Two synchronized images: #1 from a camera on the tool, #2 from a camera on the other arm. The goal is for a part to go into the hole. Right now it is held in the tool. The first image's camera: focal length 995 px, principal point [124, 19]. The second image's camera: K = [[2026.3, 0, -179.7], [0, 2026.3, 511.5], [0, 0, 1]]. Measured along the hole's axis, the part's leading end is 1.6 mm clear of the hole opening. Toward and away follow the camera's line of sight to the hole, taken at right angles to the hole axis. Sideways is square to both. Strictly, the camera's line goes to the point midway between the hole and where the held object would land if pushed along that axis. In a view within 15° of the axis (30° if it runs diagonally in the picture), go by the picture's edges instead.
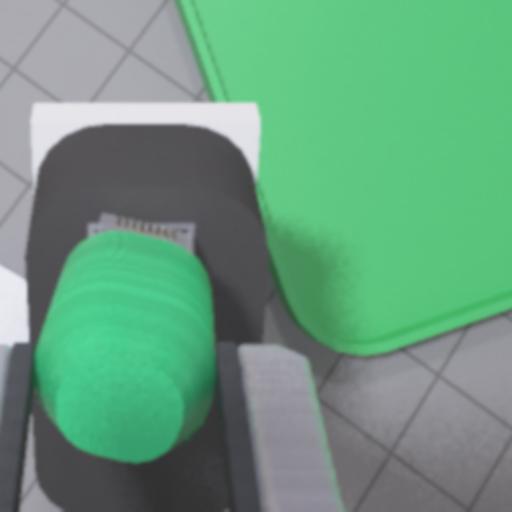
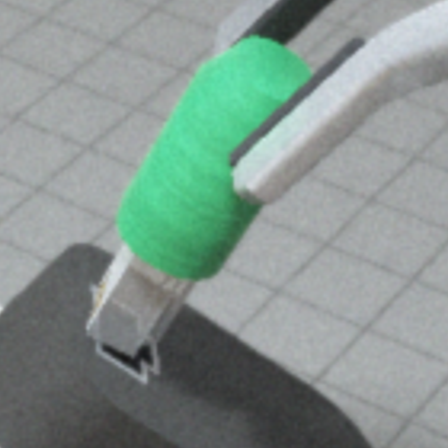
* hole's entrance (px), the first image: [141, 251]
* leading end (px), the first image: [141, 246]
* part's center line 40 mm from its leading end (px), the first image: [119, 405]
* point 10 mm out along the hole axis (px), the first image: [142, 302]
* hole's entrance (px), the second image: [119, 333]
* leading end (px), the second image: [116, 318]
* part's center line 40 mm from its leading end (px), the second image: [272, 73]
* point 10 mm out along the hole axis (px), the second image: [173, 284]
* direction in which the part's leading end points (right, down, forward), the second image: [-0.33, 0.62, 0.72]
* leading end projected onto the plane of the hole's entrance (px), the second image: [107, 326]
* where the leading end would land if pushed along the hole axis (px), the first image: [140, 239]

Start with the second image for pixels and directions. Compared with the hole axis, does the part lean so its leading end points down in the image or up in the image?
down

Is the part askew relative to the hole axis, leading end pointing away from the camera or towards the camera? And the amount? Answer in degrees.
away, 12°

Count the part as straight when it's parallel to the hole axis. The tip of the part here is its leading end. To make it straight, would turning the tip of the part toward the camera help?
Yes

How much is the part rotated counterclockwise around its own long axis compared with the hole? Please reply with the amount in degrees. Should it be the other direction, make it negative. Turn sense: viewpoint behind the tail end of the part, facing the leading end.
-12

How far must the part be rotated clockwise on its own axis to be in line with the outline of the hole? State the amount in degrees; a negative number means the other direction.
-12

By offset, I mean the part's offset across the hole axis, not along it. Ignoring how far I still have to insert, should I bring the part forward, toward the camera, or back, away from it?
I should bring it back.

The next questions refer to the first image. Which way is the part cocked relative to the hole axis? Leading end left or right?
right

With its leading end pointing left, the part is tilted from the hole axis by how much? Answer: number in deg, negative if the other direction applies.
-3

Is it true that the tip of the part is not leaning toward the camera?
Yes

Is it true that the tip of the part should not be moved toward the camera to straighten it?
No

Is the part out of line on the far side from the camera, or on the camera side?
On the camera side, 1.9 mm.
